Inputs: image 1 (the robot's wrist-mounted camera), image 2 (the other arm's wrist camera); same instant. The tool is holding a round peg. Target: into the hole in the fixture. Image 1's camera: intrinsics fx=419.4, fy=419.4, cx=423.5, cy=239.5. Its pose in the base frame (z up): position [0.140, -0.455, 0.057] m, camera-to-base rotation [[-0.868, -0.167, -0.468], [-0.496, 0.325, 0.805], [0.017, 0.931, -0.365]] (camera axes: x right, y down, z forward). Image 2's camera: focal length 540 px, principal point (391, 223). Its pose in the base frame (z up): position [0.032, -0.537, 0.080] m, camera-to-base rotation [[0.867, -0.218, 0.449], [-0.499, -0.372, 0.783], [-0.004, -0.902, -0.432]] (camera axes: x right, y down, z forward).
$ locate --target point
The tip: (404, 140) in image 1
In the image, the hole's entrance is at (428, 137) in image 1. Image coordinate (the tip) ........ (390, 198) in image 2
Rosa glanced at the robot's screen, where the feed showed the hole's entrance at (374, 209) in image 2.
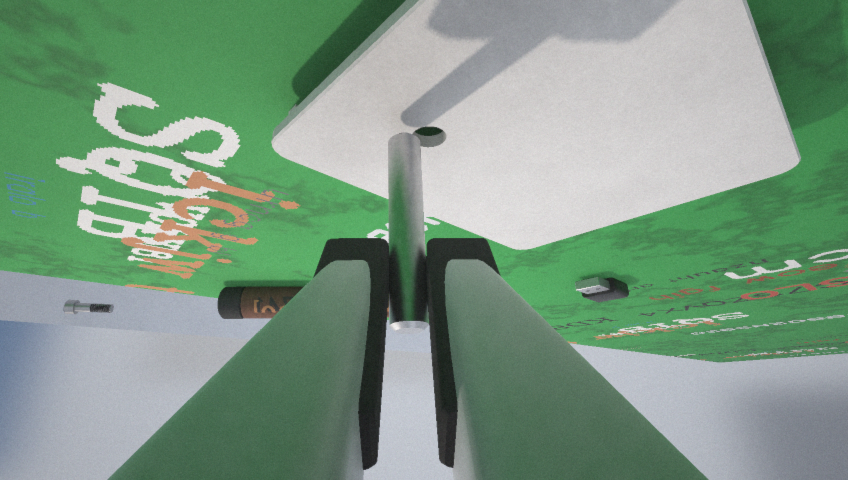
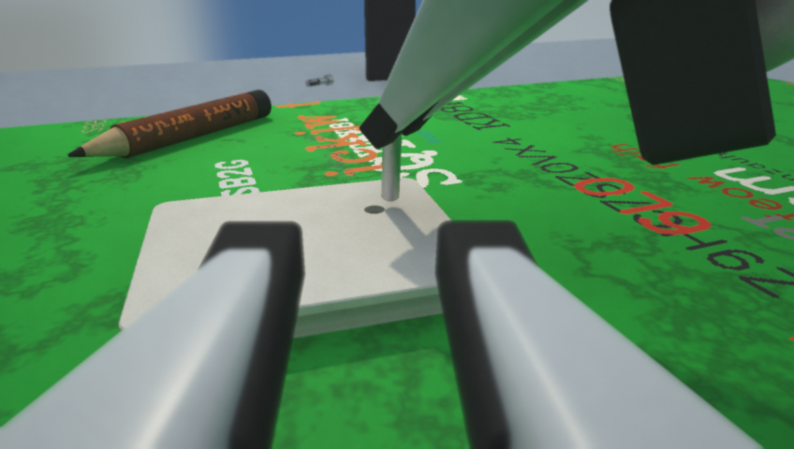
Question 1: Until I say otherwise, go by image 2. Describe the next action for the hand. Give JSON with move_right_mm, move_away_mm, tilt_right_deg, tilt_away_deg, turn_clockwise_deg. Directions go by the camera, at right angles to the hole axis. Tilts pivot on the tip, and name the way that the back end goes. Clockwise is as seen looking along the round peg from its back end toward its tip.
{"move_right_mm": -5.1, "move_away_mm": -2.2, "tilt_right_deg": -2, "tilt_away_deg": 3, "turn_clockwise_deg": 0}
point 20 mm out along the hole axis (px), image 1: (431, 235)
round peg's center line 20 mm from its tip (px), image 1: (406, 242)
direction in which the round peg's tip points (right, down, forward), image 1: [-0.04, -0.91, 0.41]
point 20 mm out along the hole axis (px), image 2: (373, 149)
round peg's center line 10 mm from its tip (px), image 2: (391, 169)
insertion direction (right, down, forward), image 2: [0.00, 0.90, 0.43]
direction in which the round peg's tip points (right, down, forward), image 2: [-0.03, 0.88, 0.47]
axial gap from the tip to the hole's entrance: 2.8 mm
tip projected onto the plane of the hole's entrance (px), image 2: (390, 206)
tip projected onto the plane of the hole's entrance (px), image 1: (404, 127)
